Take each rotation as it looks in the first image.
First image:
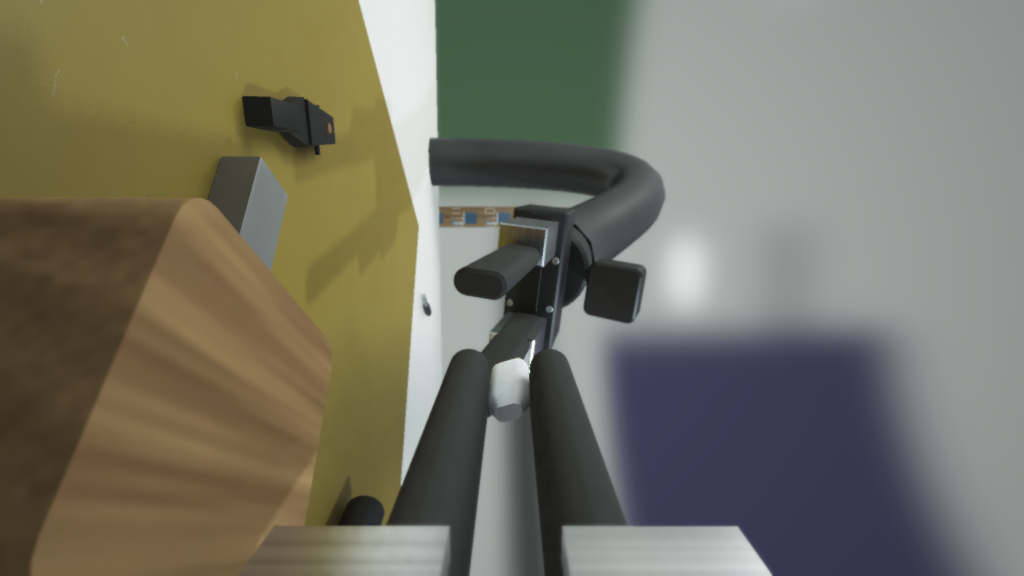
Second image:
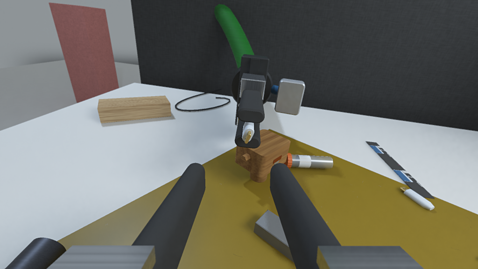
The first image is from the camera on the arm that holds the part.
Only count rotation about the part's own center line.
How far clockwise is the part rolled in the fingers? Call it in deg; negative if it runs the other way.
-16.8
